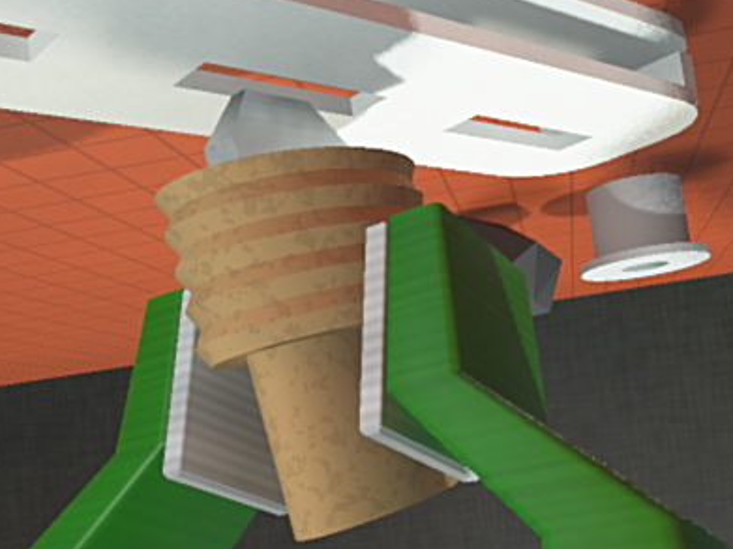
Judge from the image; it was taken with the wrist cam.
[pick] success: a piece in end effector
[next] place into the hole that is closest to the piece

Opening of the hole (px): (286, 92)
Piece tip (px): (271, 98)
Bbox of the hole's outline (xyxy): [171, 62, 389, 116]
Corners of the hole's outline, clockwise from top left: (171, 86), (205, 62), (389, 97), (353, 116)
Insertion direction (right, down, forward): [-0.14, -0.99, 0.09]
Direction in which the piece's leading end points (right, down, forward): [-0.27, -0.96, 0.03]
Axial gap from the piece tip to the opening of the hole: 2.1 mm
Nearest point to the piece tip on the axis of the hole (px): (288, 110)
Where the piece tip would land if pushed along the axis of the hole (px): (268, 79)
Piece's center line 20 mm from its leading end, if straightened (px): (294, 285)

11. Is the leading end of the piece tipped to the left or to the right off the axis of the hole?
Left

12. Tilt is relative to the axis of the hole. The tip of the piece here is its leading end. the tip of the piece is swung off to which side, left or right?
left

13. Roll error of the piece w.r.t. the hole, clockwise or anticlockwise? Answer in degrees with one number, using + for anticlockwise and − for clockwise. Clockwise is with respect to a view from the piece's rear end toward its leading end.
-16

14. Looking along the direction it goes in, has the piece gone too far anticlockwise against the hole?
No

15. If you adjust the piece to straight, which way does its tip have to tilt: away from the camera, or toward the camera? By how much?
Away from the camera, 2 degrees

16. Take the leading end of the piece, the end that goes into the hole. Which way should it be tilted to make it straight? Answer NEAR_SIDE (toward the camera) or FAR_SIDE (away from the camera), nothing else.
FAR_SIDE

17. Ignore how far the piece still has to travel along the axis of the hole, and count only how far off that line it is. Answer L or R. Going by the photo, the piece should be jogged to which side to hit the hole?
R

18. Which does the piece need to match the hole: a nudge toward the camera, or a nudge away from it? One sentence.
It needs a nudge away from the camera.

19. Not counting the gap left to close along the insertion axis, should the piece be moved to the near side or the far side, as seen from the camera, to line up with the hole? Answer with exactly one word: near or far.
far
